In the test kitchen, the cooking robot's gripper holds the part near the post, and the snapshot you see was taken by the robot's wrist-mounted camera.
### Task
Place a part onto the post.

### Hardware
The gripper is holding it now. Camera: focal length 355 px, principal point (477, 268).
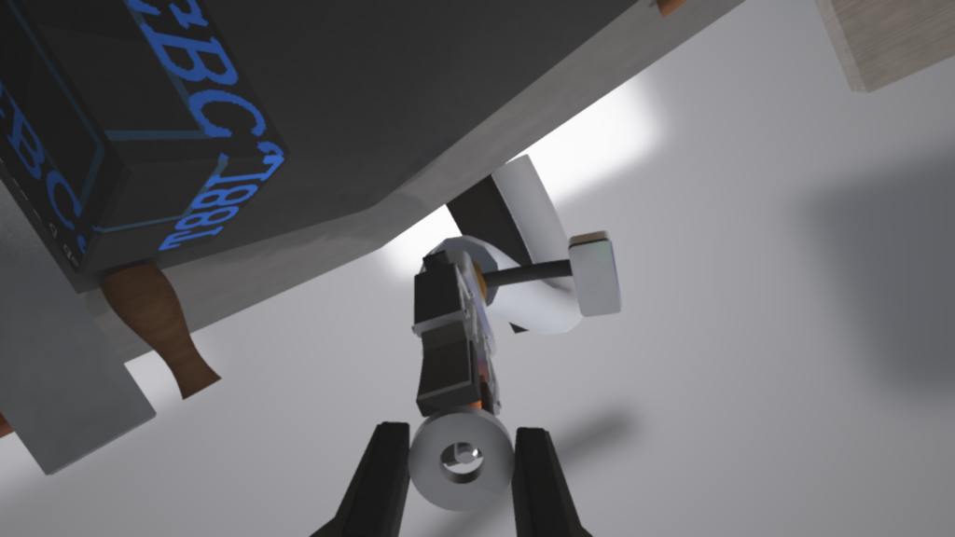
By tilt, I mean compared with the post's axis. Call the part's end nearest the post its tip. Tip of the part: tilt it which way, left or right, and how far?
2° to the left
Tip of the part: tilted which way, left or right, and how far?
2° to the right
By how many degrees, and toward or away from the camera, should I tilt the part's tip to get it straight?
12 degrees, toward the camera.
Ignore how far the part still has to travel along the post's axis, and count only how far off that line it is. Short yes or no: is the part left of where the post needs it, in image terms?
Yes
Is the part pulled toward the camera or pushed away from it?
pulled
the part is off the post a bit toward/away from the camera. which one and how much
toward, 11.1 mm
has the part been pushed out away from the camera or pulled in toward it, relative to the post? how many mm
pulled in toward the camera, 11.1 mm
